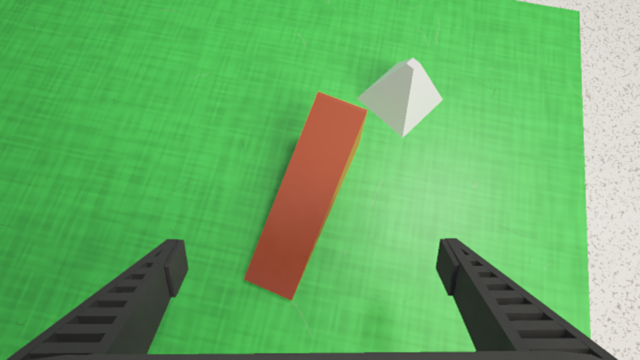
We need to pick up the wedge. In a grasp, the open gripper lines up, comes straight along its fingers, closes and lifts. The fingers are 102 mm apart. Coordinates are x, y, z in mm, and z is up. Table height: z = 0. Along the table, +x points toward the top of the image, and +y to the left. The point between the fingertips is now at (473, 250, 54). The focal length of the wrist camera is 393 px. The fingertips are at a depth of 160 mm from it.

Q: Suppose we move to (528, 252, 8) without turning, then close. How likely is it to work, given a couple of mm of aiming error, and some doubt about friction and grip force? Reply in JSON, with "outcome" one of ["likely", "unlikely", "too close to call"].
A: {"outcome": "likely"}

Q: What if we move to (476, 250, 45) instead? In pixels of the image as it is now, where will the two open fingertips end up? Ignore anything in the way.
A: (194, 251) and (429, 250)

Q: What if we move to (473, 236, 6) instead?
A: (243, 270) and (437, 269)
